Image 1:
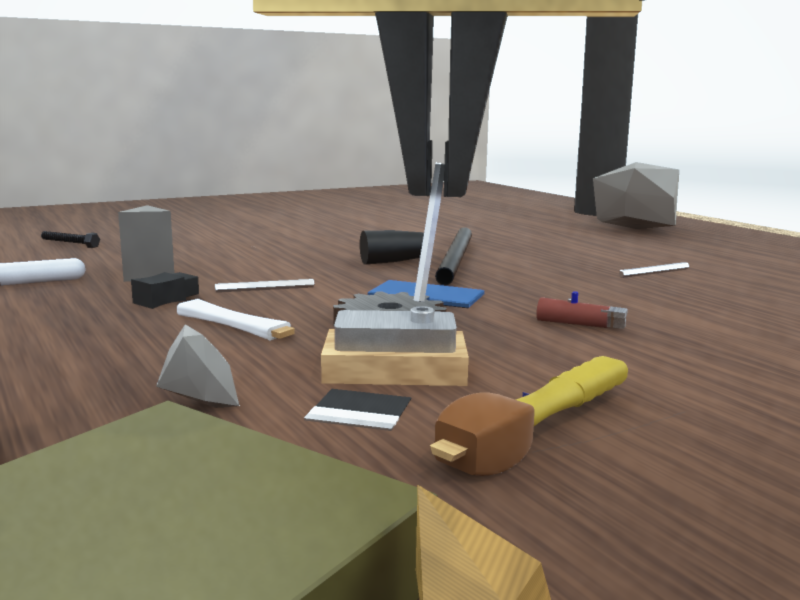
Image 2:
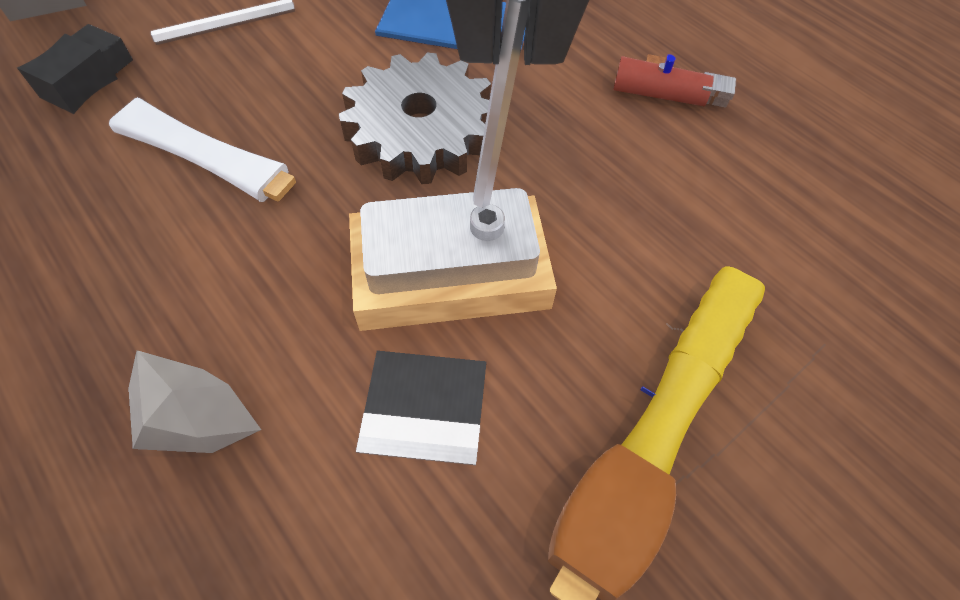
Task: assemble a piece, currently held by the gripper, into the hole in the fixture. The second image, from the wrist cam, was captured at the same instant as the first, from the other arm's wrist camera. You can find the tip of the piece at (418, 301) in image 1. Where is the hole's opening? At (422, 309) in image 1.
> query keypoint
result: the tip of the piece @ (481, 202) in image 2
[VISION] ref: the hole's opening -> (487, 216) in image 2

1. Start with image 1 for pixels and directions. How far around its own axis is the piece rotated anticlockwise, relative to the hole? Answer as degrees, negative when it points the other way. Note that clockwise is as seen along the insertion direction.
-3
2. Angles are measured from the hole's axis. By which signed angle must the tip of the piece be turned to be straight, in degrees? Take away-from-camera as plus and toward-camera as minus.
+8°
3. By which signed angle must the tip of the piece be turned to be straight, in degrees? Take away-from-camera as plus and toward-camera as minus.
+8°
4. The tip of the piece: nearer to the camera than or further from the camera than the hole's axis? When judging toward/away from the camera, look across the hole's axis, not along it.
further
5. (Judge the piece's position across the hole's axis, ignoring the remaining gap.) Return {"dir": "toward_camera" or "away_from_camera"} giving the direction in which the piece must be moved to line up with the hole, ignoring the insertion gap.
{"dir": "toward_camera"}
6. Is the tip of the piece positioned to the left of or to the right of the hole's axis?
left
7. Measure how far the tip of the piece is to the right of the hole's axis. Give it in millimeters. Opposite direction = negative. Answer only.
-1
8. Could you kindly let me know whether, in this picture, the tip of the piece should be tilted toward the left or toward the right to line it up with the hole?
The tip should be tilted toward the right.
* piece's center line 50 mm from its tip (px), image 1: (440, 169)
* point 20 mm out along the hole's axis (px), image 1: (423, 257)
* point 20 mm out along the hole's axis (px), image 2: (490, 162)
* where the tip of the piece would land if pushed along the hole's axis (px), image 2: (480, 208)
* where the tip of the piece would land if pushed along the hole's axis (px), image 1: (418, 307)
